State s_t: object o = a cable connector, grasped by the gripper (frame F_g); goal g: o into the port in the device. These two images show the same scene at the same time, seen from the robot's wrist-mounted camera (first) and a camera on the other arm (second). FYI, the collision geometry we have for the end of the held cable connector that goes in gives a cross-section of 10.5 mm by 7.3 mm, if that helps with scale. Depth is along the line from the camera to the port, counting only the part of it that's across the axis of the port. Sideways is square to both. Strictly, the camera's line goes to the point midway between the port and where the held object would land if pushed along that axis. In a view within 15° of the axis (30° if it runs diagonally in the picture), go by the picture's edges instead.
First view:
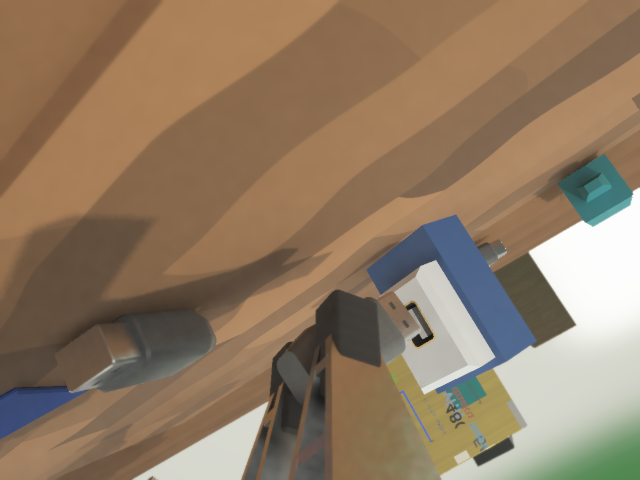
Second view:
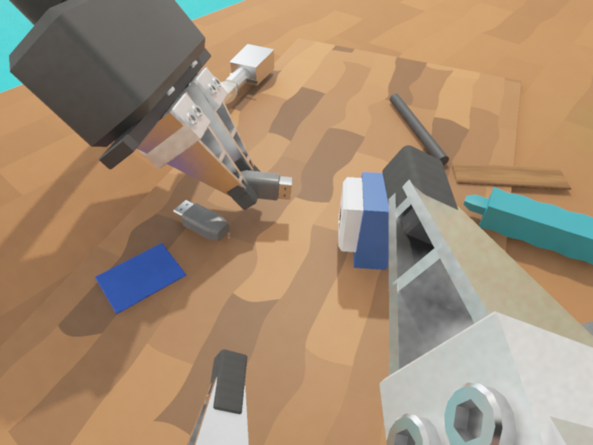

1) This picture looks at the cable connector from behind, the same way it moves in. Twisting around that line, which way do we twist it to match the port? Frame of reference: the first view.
Clockwise.
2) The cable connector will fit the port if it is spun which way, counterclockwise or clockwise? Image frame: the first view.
clockwise
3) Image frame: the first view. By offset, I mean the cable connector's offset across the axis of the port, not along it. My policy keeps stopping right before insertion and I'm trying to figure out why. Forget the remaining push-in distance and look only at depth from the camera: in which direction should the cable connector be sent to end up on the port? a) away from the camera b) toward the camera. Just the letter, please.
a
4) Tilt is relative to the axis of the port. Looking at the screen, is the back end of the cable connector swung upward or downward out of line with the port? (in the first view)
downward
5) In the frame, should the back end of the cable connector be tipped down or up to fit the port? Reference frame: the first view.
up
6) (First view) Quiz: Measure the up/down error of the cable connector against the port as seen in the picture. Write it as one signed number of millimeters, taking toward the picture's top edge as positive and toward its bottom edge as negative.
+3.2 mm
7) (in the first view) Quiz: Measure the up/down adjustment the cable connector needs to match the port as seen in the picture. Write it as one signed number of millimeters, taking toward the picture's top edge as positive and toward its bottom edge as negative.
-3.2 mm
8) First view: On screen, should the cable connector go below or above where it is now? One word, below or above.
below
